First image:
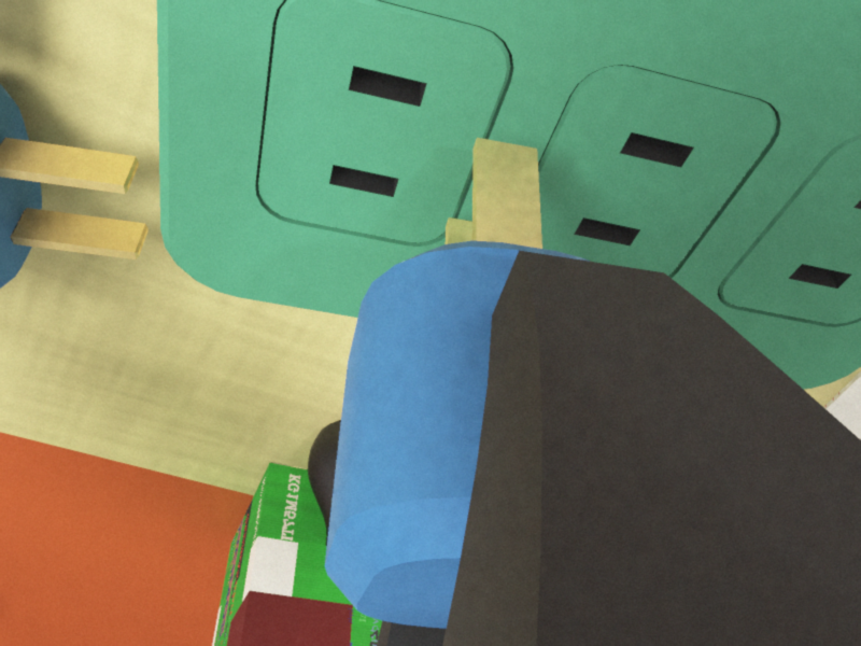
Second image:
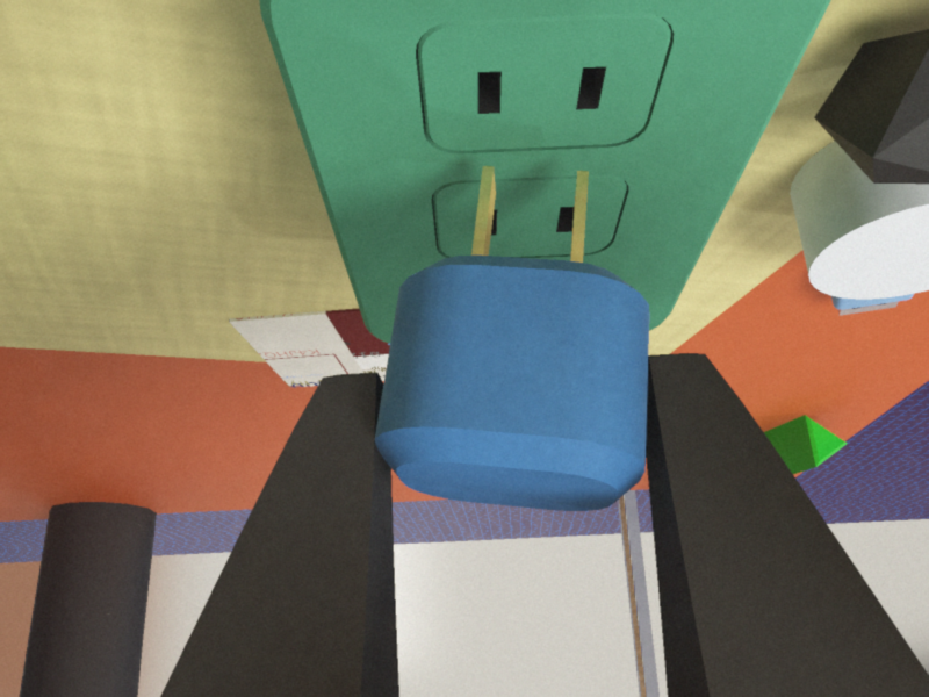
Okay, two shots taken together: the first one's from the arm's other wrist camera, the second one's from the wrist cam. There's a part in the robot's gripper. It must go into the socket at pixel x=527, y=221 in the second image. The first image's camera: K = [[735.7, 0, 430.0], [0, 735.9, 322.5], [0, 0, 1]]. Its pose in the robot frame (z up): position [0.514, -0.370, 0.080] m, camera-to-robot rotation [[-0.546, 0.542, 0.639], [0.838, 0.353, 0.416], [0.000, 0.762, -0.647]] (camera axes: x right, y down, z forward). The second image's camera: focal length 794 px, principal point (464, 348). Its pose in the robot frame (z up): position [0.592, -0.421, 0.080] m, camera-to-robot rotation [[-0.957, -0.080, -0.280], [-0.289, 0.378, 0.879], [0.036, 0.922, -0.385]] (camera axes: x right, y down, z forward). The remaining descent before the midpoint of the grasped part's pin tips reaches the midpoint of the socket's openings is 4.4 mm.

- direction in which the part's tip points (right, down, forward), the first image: [0.04, -0.85, 0.53]
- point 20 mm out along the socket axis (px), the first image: (665, 323)
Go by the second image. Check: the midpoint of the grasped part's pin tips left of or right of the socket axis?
right
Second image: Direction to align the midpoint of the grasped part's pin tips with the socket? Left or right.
left
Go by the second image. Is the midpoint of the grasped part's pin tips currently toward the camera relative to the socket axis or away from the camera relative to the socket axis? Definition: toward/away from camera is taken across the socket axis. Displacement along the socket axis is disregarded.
toward
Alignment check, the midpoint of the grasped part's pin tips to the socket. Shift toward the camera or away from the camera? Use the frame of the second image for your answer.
away
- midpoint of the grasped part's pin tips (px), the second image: (535, 180)
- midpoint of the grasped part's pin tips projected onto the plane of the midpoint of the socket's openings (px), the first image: (486, 162)
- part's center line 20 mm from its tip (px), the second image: (522, 310)
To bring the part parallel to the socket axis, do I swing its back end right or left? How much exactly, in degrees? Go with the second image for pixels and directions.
9 degrees right
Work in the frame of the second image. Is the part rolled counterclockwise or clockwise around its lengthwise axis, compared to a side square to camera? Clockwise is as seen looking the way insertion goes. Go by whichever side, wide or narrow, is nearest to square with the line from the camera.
counterclockwise
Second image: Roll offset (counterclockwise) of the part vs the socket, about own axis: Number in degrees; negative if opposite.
3
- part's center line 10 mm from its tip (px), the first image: (488, 260)
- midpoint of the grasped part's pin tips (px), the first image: (488, 187)
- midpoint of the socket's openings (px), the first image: (630, 193)
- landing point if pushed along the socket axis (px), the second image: (533, 153)
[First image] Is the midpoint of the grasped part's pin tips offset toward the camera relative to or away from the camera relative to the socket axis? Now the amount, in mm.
9 mm toward
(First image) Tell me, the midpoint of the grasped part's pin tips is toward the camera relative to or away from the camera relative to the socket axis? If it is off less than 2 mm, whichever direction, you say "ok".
toward
